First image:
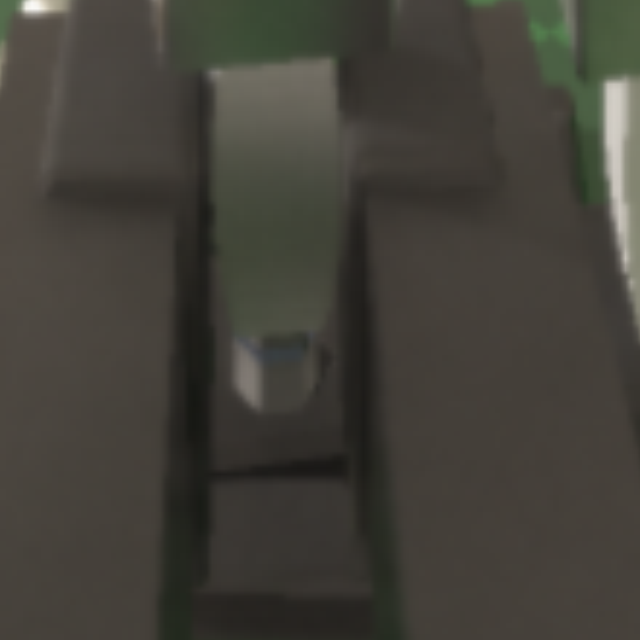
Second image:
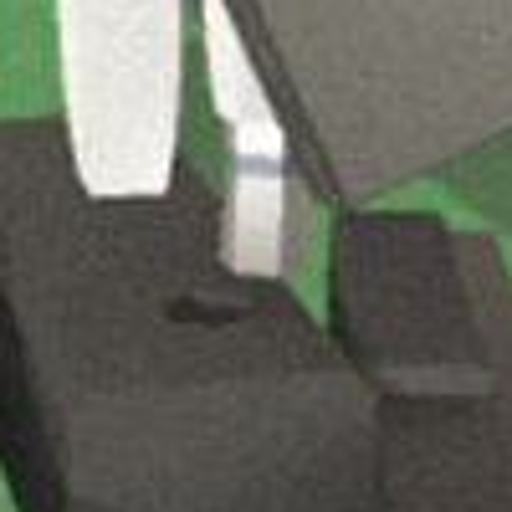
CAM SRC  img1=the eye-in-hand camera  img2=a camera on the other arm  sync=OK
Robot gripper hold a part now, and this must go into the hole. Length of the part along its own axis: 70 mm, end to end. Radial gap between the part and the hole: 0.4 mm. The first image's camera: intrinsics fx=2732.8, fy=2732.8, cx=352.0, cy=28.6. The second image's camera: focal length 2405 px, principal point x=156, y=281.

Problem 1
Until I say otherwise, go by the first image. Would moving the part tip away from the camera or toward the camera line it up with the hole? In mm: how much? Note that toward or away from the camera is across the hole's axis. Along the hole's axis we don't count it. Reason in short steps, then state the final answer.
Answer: The first image: leading end at x=277, y=384, hole at x=289, y=363
The second image: leading end at x=265, y=266, hole at x=206, y=307
Let g be the gap along the axis, d the offset away from the first image's camera, and s the offset to the right in the first image
s ≈ -1.1 mm
In the first image it looks -1.1 mm out along the axis: 0.61 g + 0.79 d = -1.1
In the second image it looks 2.4 mm out along the axis: 0.94 g - 0.11 d + 0.33 s = 2.4
Solving: g = 2.5 mm, d = -3.4 mm
Final answer: away, 3.4 mm

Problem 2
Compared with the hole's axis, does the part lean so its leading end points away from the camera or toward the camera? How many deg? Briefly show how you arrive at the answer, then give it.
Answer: If it were straight, the part would be seen about 37° from end-on
It's seen about 34° from end-on
Its tail end leans 37 - 34 = 3° toward the camera, so its leading end points away from the camera
Final answer: away, 3°

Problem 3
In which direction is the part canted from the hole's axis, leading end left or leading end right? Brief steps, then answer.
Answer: Leading end at x=277, y=384
30 mm back along its center line: x=270, y=80
If it were straight, that would be at x=213, y=65
The difference has a component of 52.8 px right
At about 17.9 px/mm, that's 52.8 / 17.9 = 2.9 mm
Its tail end leans asin(2.9 / 30) = 6° that way, so its leading end points left
Final answer: left

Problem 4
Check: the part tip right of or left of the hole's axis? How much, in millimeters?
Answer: left, 1.1 mm
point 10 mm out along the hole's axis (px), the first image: x=271, y=268
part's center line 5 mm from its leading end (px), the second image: x=268, y=184
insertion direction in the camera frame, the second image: [0.01, 0.94, 0.34]
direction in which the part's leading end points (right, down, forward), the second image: [-0.02, 0.97, 0.23]
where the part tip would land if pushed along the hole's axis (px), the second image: x=265, y=307
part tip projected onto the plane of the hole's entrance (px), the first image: x=282, y=408
